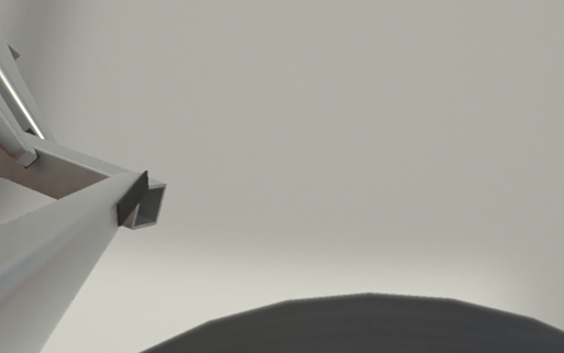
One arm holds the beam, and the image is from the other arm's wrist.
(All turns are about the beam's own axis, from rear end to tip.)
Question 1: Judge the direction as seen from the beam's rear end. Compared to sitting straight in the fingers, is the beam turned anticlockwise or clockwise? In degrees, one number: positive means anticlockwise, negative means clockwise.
-25

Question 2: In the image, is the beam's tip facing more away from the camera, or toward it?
toward

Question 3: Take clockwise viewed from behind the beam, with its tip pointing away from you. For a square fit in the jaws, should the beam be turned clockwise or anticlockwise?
anticlockwise

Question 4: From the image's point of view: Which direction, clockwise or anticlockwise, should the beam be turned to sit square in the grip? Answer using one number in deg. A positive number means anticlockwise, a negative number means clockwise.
-25
